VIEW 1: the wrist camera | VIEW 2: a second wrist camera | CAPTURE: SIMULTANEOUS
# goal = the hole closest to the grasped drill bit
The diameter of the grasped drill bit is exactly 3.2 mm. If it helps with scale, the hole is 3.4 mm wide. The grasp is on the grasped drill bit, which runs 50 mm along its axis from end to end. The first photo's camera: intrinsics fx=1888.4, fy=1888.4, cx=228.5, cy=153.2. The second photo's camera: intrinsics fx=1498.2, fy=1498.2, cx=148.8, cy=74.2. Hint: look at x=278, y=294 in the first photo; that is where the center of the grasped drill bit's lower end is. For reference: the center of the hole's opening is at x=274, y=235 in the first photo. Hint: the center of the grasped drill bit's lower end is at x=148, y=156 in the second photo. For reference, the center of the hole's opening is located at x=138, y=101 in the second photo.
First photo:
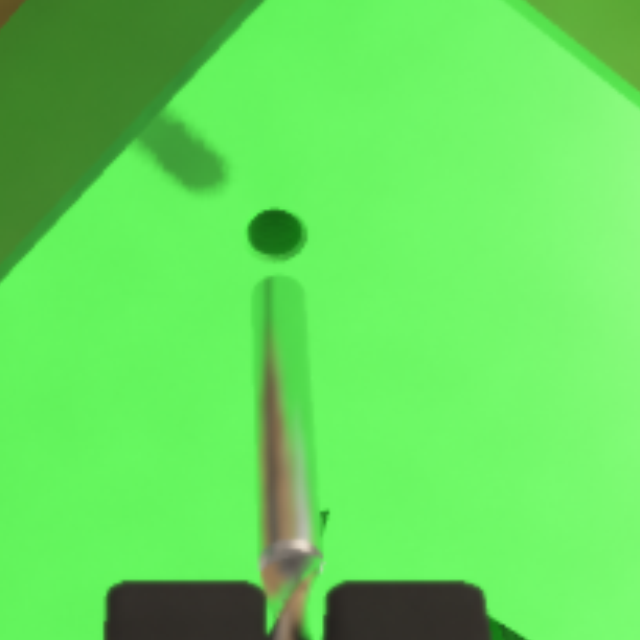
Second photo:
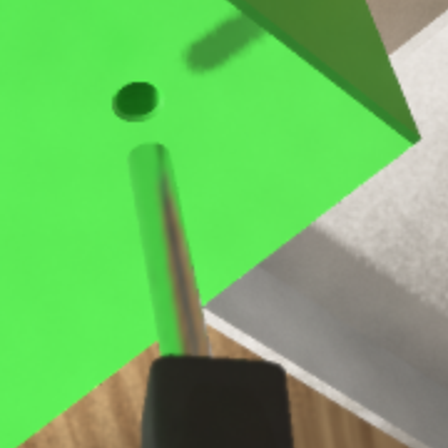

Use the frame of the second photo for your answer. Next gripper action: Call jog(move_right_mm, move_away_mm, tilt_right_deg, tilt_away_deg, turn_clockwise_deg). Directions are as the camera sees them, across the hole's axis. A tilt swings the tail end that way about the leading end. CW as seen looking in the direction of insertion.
jog(0.0, 0.0, 0, 0, 0)
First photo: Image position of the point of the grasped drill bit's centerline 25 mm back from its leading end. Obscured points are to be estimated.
x=293, y=605
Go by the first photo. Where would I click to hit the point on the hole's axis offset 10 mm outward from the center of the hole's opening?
x=280, y=334
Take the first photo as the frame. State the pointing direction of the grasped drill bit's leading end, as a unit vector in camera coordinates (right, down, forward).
[-0.01, -0.52, 0.85]
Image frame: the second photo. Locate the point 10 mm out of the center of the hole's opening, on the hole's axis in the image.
x=155, y=192
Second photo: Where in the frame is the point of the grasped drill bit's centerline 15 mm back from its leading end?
x=177, y=310
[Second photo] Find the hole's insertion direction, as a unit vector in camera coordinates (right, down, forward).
[-0.13, -0.63, 0.77]
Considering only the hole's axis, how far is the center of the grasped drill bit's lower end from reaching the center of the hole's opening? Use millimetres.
6 mm
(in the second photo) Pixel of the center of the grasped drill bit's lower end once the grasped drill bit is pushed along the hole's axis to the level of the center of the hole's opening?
x=138, y=102
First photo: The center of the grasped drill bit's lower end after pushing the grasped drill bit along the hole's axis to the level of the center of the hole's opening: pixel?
x=274, y=235
